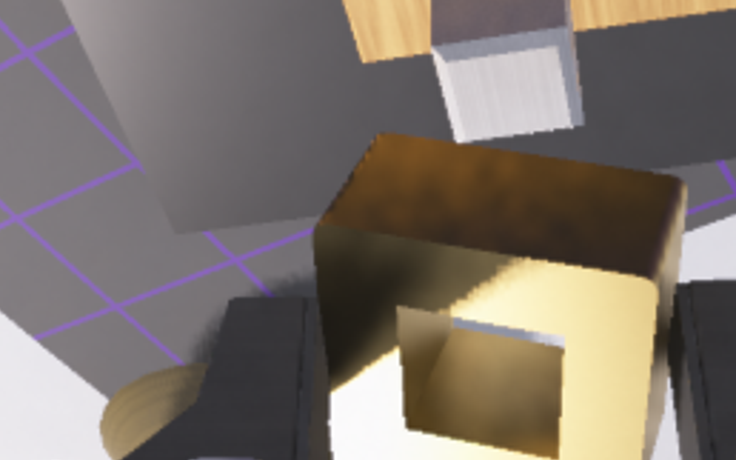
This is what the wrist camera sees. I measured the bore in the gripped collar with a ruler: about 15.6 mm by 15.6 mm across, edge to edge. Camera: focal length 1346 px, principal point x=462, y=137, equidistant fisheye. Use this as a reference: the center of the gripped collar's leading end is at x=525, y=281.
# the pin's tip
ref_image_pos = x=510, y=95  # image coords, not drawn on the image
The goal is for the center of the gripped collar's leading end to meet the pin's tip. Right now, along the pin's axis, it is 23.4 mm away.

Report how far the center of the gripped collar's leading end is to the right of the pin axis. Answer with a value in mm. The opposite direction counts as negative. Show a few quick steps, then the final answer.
Leading end at x=525, y=281, pin at x=510, y=95
Gap along the axis ≈ 23.4 mm
Pushed straight on, it lands at x=516, y=122
Its miss has a component of 4.6 px to the right
Scale that way ≈ 8.85 px/mm
Offset = 4.6 / 8.85 = 0.5 mm
So: 0.5

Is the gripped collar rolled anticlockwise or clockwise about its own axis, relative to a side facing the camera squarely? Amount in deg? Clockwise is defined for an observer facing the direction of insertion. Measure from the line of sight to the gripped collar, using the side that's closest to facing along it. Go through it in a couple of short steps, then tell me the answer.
Across its leading end, its midline runs from x=381, y=256 to x=676, y=306
Square to the camera, that would run from x=385, y=220 to x=665, y=341
So it's rolled about 17° anticlockwise
So: 17° anticlockwise

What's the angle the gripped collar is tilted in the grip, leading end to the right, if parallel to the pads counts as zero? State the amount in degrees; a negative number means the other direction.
17

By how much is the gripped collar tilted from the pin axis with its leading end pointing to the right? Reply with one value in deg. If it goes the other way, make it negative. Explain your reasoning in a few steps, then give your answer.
Leading end at x=525, y=281
10 mm back along its center line: x=498, y=342
If it were straight, that would be at x=529, y=360
The difference has a component of 29.6 px to the left
At about 10.33 px/mm, that's 29.6 / 10.33 = 2.9 mm
Its back end leans asin(2.9 / 10) = 17° that way, so its leading end points to the right
So: 17

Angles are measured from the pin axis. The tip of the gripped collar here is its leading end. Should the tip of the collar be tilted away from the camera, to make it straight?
No

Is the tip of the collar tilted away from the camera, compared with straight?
Yes

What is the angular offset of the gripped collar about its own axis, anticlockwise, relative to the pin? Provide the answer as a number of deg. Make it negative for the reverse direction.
-8

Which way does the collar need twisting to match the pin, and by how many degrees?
Counterclockwise, 8°

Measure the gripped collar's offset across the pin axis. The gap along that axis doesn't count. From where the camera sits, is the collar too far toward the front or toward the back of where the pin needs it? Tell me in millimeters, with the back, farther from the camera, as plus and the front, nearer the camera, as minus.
+4.3 mm
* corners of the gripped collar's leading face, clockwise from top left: x=373, y=128, x=689, y=175, x=664, y=420, x=387, y=368
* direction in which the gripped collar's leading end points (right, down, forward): [0.29, -0.51, 0.81]
